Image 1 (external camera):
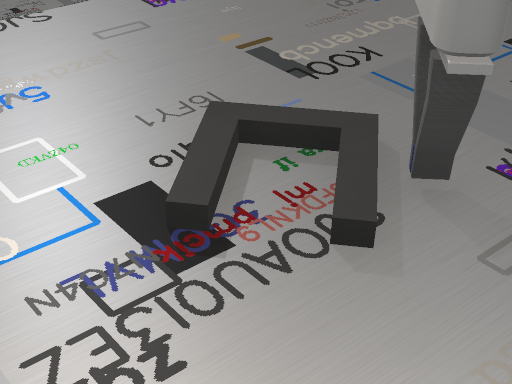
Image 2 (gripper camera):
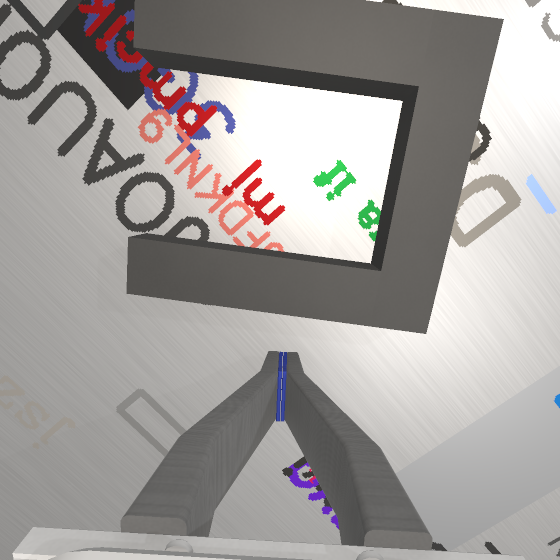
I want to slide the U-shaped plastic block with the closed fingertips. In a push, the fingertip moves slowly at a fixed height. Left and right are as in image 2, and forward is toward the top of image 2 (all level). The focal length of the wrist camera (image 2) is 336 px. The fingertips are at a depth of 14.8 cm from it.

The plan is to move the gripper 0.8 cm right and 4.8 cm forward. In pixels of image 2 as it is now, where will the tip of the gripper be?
(301, 267)

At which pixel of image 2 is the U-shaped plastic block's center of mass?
(322, 176)

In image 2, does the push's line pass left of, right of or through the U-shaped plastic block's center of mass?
Through it

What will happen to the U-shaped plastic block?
It slides along with almost no turn.

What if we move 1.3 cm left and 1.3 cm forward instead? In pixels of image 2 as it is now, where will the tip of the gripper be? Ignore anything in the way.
(252, 345)
